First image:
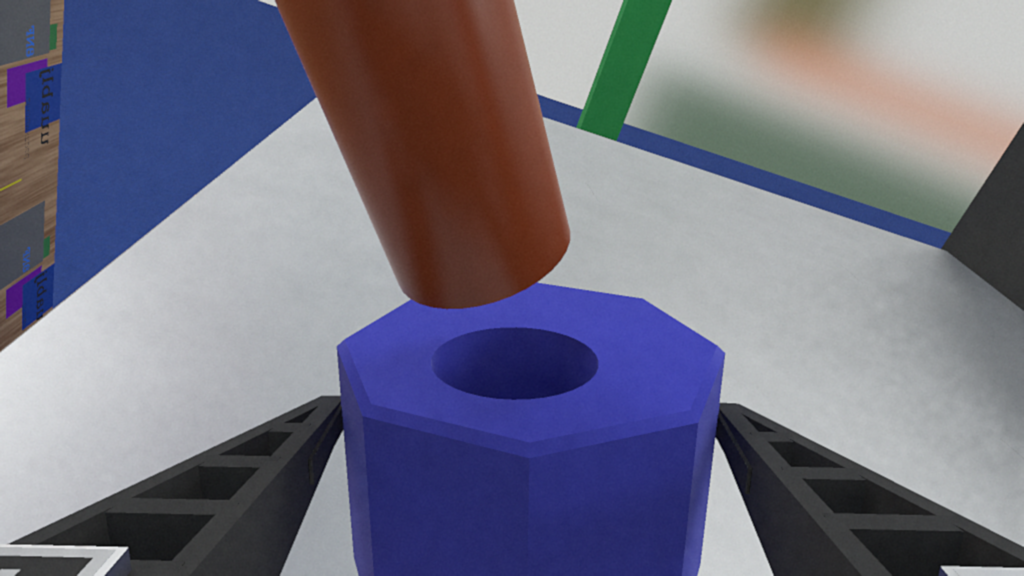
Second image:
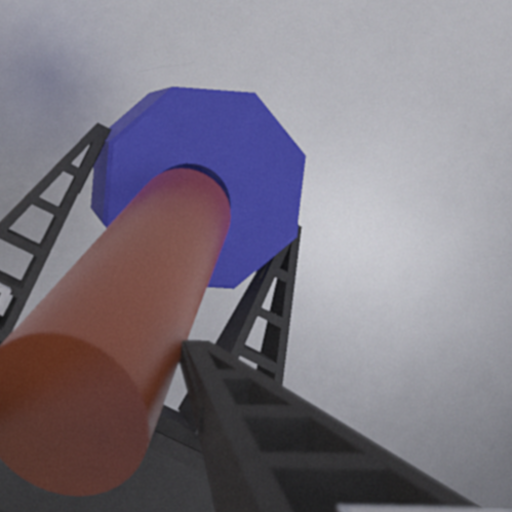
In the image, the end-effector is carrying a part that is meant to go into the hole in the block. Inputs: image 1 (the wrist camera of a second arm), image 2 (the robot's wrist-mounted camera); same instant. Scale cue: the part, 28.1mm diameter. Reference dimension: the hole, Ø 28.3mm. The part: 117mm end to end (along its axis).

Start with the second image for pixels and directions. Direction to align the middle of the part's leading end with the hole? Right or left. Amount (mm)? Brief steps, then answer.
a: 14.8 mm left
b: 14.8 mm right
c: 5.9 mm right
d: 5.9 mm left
Tip at (182, 215), hole at (187, 206)
Gap along the axis ≈ 20.0 mm
Pushed straight in, it lands at (169, 207)
Its miss has a component of 18.0 px left
Scale that way ≈ 3.06 px/mm
Offset = 18.0 / 3.06 = 5.9 mm
=> c
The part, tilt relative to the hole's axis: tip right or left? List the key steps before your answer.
Tip at (182, 215)
50 mm back along its center line: (148, 271)
If it were straight, that would be at (227, 241)
The difference has a component of 75.1 px left
At about 4.26 px/mm, that's 75.1 / 4.26 = 17.6 mm
Its rear end leans asin(17.6 / 50) = 21° that way, so its tip points right
=> Right
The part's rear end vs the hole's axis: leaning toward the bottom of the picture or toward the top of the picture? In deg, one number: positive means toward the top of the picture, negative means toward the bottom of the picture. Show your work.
Tip at (182, 215)
50 mm back along its center line: (148, 271)
If it were straight, that would be at (227, 241)
The difference has a component of 32.3 px toward the bottom of the picture
At about 4.23 px/mm, that's 32.3 / 4.23 = 7.6 mm
Its rear end leans asin(7.6 / 50) = 9° that way, so its tip points toward the top of the picture
=> -9
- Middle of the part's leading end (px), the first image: (482, 250)
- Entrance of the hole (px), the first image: (514, 359)
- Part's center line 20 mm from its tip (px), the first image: (443, 135)
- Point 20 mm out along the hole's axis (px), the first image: (515, 245)
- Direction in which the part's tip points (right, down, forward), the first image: [0.25, 0.77, 0.58]
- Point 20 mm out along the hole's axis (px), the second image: (202, 214)
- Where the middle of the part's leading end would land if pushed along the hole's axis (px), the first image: (483, 366)
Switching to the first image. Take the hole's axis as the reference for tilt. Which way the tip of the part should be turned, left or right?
It should be turned to the left.
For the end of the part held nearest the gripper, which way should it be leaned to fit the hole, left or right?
right
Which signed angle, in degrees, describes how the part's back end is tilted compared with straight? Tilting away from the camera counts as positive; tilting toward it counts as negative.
-17°
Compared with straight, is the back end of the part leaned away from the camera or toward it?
Toward the camera
